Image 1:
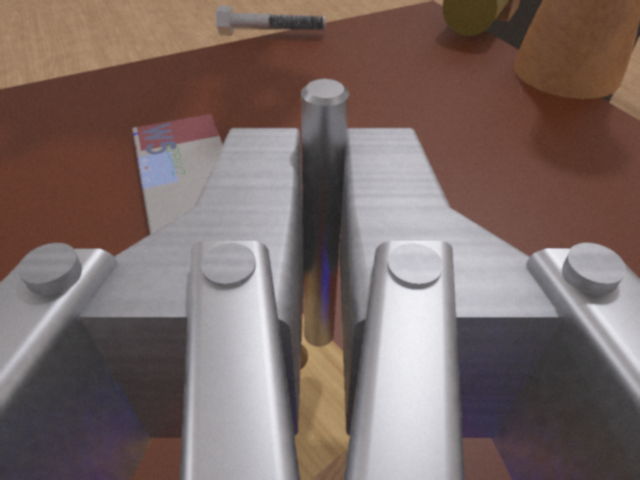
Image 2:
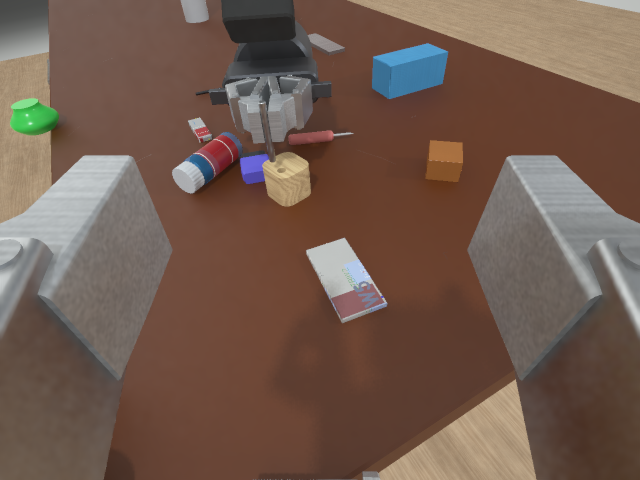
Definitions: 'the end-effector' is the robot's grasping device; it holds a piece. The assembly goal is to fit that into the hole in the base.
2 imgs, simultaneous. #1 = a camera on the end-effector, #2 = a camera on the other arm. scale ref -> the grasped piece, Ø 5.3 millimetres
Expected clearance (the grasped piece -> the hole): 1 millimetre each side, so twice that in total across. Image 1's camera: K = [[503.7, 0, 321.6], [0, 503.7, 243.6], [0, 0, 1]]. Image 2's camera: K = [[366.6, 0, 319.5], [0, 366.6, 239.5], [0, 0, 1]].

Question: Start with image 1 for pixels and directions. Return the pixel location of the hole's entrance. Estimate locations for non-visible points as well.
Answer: [289, 356]

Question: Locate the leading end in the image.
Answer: [318, 335]

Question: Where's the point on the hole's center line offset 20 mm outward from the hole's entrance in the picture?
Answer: [283, 291]

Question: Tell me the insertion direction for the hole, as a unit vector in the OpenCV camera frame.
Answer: [0.00, 0.70, 0.72]

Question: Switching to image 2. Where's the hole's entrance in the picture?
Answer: [281, 170]

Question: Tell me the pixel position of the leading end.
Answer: [272, 161]

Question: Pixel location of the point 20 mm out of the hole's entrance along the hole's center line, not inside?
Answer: [278, 148]

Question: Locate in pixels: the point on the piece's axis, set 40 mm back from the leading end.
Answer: [263, 112]

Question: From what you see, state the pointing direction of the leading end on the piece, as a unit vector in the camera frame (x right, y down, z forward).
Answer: [0.07, 0.71, 0.70]

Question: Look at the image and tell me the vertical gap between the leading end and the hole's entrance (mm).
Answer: 8.4 mm

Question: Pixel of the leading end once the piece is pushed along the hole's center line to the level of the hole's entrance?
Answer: [274, 170]

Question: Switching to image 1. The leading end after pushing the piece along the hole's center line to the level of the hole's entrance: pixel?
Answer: [319, 360]

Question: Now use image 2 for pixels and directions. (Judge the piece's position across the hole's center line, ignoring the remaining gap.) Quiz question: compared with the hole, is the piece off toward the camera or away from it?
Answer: Away from it
